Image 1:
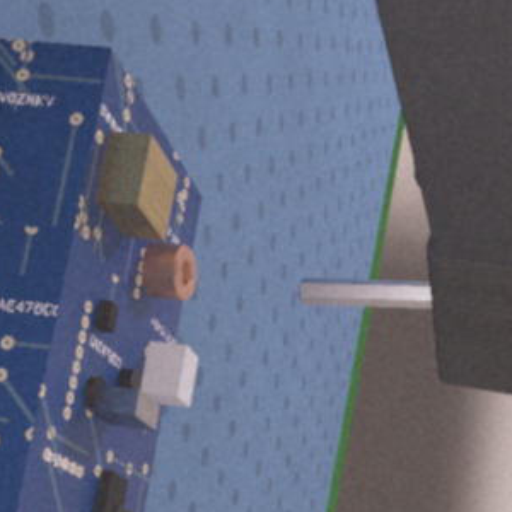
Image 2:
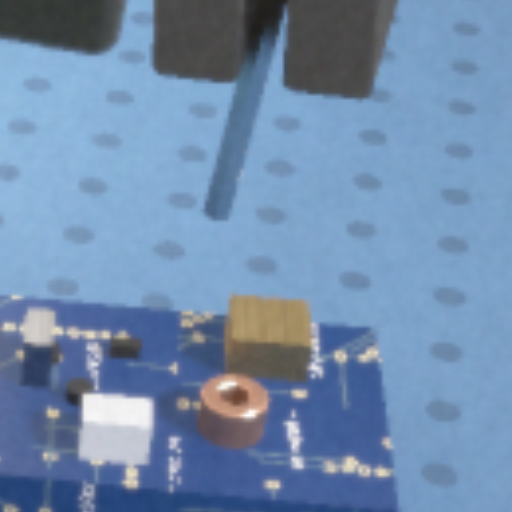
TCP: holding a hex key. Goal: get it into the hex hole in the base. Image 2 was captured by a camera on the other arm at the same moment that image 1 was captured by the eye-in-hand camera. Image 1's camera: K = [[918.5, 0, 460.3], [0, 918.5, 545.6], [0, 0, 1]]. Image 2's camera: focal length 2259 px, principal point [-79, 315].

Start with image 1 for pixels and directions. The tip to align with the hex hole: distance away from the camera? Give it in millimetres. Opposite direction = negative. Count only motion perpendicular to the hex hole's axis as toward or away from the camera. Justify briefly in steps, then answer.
Image 1: tip at [301, 291], hex hole at [187, 273]
Image 2: tip at [216, 213], hex hole at [235, 393]
Let g be the gap along the axis, d the offset away from image 1's camera, and s the offset downward in image 1
s ≈ 1.0 mm
In image 1 it looks 16.3 mm out along the axis: 0.93 g + 0.37 d = 16.3
In image 2 it looks 22.0 mm out along the axis: 0.79 g - 0.52 d - 0.32 s = 22.0
Solving: g = 21.6 mm, d = -10.2 mm
Final answer: 10.2

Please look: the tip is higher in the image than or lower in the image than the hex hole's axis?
lower

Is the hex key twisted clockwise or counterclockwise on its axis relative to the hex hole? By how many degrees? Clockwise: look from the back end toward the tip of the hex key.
Unclear from this view: probably between 28° clockwise and 2° counterclockwise. I'd look again from closer, or from another side.

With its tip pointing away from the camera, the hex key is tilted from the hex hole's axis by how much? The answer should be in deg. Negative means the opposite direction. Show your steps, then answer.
If it were straight, the hex key would be seen about 75° from end-on
It's seen about 78° from end-on
Its back end leans 78 - 75 = 3° away from the camera, so its tip points towards the camera
Final answer: -3
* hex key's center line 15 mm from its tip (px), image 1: [401, 294]
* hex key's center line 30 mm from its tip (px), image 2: [270, 9]
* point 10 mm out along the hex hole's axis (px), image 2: [245, 331]
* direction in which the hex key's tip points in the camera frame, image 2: [-0.13, 0.77, 0.62]
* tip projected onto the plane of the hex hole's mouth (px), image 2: [195, 348]
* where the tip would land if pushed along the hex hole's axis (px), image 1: [161, 277]
